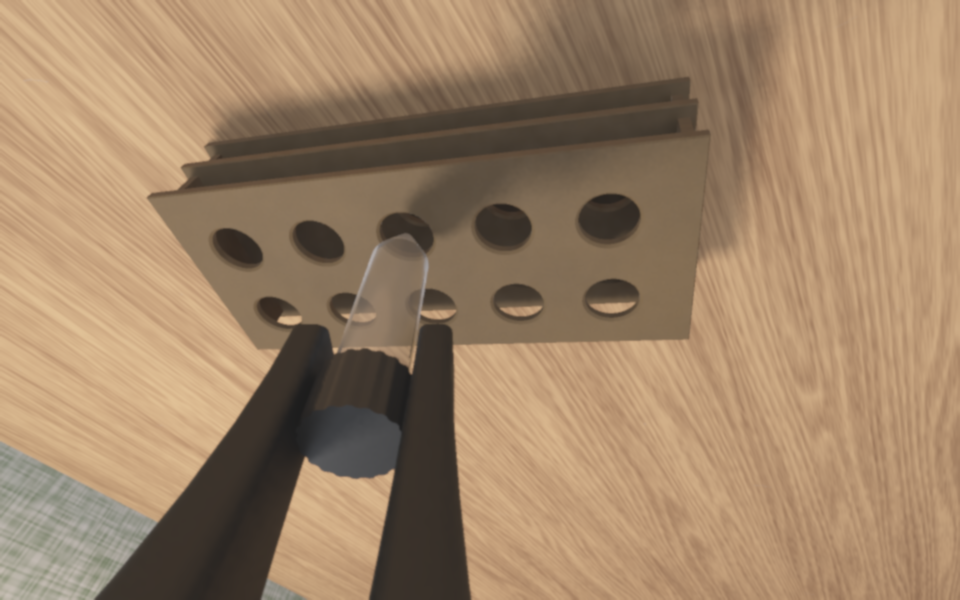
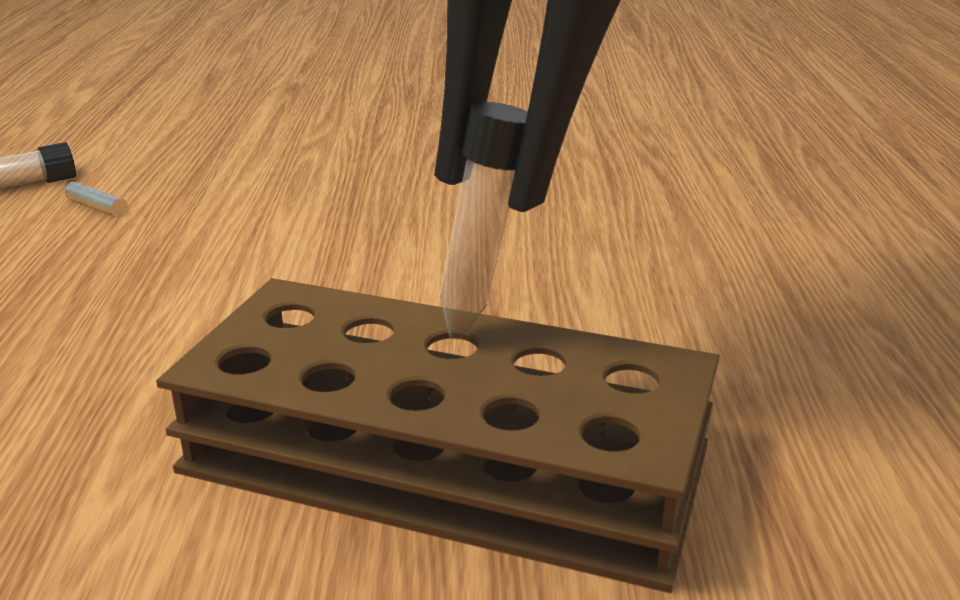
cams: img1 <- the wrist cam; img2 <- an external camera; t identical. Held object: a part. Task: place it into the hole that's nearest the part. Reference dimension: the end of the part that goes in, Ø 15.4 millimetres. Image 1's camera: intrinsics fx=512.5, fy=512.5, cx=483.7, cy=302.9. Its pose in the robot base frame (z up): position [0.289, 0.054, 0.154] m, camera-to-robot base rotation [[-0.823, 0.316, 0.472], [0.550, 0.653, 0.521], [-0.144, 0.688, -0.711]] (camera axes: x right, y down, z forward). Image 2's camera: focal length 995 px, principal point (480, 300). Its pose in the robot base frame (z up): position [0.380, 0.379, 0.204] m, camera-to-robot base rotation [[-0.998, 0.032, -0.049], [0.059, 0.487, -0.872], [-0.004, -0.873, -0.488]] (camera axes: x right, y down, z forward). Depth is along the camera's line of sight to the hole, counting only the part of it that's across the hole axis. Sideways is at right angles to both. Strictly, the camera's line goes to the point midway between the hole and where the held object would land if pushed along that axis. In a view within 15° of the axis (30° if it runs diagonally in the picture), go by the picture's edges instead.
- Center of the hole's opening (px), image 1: (406, 237)
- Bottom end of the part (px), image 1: (406, 239)
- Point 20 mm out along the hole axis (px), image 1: (387, 281)
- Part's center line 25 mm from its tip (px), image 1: (393, 286)
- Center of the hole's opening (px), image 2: (451, 343)
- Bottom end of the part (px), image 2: (455, 336)
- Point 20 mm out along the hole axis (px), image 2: (450, 289)
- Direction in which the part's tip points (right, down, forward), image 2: [-0.20, 0.88, 0.42]
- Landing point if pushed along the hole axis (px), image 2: (455, 342)
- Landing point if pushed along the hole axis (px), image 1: (408, 234)
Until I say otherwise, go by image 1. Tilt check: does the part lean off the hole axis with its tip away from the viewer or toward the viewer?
Away
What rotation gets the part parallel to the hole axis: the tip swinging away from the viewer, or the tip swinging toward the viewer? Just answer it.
Toward
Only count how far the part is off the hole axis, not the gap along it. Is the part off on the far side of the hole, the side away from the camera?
No
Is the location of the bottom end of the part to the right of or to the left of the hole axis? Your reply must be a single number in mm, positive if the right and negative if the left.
0.3
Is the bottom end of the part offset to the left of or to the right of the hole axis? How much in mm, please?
0.3 mm right
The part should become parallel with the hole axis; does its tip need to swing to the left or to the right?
Right
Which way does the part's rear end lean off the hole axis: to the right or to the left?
Right
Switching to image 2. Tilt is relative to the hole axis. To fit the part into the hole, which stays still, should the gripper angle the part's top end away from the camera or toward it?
Angle the top end 3 degrees toward the camera.
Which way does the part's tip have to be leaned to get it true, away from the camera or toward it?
Away
